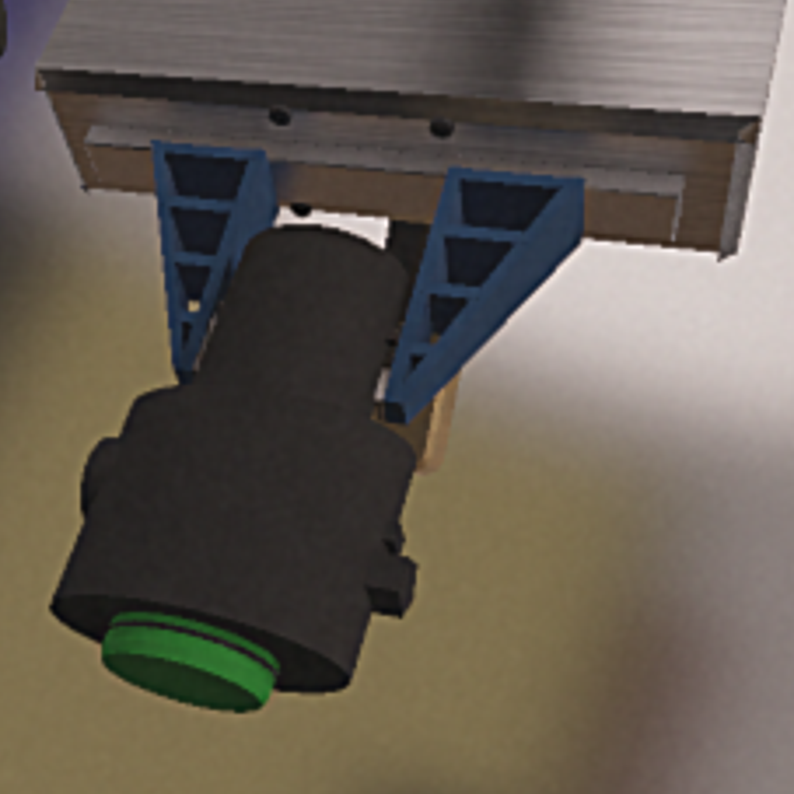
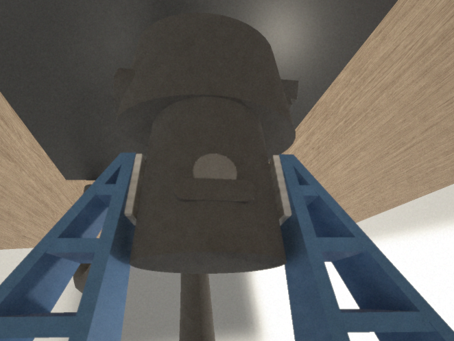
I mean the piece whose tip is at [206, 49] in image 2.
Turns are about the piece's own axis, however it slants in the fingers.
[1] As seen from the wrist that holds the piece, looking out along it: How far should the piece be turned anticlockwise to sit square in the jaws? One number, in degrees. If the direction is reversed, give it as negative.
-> +3.7

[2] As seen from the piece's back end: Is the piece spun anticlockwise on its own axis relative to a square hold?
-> no

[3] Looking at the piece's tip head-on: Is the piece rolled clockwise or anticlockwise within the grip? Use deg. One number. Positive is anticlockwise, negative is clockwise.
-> +3.7

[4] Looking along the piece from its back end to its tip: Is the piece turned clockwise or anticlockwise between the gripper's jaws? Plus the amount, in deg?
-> clockwise, 3.7°
